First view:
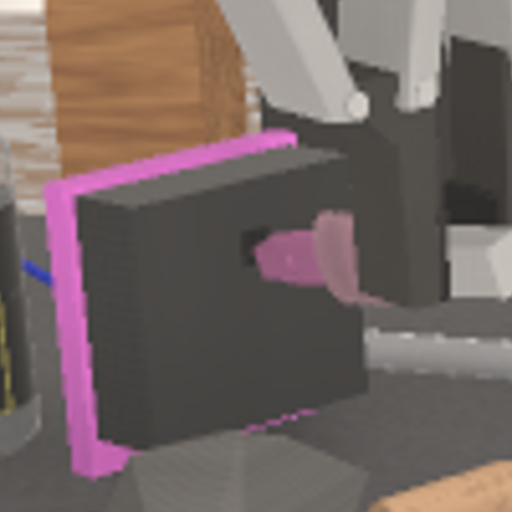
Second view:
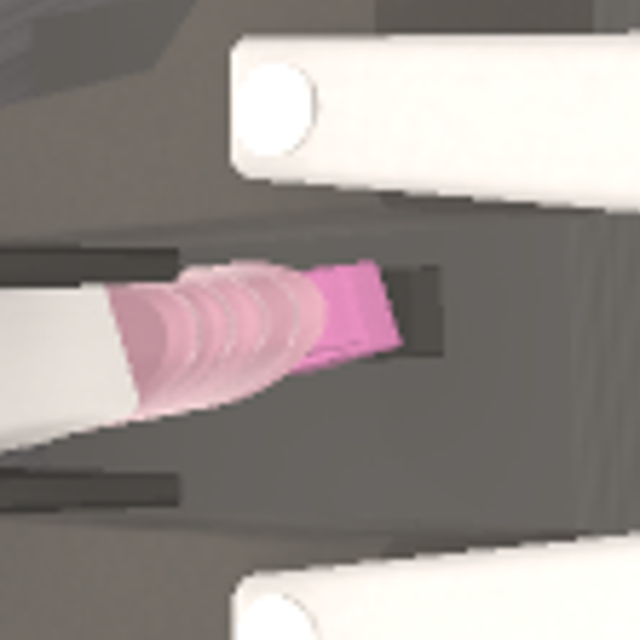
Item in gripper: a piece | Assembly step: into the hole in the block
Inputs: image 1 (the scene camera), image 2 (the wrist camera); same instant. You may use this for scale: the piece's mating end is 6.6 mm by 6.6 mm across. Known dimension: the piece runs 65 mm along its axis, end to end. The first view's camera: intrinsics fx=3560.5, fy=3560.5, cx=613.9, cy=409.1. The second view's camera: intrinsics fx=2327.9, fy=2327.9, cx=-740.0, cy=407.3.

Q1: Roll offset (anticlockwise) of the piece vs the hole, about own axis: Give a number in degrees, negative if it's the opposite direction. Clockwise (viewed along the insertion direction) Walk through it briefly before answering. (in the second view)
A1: Across its leading end, its midline runs from [337, 274] to [363, 356]
Matched to the hole, that would run from [347, 272] to [353, 358]
So it's rolled about 14° anticlockwise
=> 14
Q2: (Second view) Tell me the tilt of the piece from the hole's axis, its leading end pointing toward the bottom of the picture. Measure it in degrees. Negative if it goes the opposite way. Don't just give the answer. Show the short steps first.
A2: Leading end at [350, 315]
30 mm back along its center line: [114, 352]
If it were straight, that would be at [76, 329]
The difference has a component of 24.8 px toward the bottom of the picture
At about 14.39 px/mm, that's 24.8 / 14.39 = 1.7 mm
Its tail end leans asin(1.7 / 30) = 3° that way, so its leading end points toward the top of the picture
=> -3
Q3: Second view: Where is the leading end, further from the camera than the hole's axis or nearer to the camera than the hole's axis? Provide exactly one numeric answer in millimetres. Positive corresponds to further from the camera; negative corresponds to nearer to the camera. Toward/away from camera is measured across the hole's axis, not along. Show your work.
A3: The second view: leading end at [350, 315], hole at [400, 313]
The first view: leading end at [269, 256], hole at [255, 246]
Let g be the gap along the axis, d the offset away from the second view's camera, and s the offset downward in the second view
s ≈ 0.0 mm
In the second view it looks 3.4 mm out along the axis: 0.56 g + 0.83 d = 3.4
In the first view it looks 1.3 mm across the axis (down is positive): 0.93 d - 0.37 s = 1.3
Solving: g = 4.0 mm, d = 1.4 mm
=> 1.4
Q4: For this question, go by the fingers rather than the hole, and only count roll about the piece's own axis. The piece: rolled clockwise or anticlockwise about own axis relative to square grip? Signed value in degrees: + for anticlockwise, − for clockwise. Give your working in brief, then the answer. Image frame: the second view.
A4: Across its leading end, its midline runs from [337, 274] to [363, 356]
Square in the fingers, that would run from [347, 272] to [352, 358]
So it's rolled about 15° anticlockwise
=> 15
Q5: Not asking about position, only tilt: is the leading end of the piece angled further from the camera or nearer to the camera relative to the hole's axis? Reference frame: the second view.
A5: Further
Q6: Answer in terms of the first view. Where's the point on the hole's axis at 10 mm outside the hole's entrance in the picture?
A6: [289, 253]
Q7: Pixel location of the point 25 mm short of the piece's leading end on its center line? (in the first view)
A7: [359, 258]
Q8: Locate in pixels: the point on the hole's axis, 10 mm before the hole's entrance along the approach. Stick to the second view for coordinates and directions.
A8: [316, 317]
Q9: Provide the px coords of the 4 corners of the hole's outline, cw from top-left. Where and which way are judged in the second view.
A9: [357, 270], [441, 265], [444, 357], [360, 359]
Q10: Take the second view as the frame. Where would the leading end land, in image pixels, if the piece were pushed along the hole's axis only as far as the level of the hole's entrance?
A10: [383, 313]
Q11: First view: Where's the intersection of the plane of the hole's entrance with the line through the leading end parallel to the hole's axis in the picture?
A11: [256, 253]
